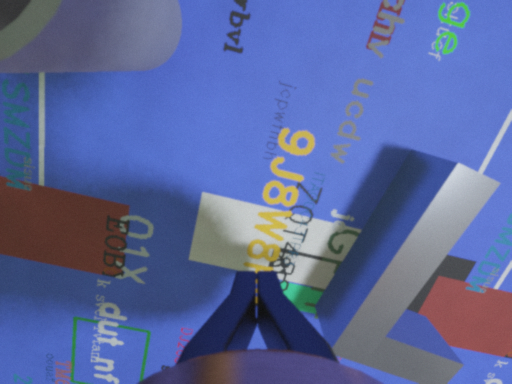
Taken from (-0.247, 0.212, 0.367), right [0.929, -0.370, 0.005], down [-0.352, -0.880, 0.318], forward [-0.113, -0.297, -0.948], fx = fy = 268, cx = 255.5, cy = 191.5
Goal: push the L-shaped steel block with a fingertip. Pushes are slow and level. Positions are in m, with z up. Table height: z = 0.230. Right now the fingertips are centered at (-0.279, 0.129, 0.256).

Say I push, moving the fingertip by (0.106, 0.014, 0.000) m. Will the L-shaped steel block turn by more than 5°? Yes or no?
Yes

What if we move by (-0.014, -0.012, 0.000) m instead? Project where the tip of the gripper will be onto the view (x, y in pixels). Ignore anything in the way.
(239, 314)

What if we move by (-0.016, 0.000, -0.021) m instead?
(230, 272)

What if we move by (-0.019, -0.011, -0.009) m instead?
(232, 303)
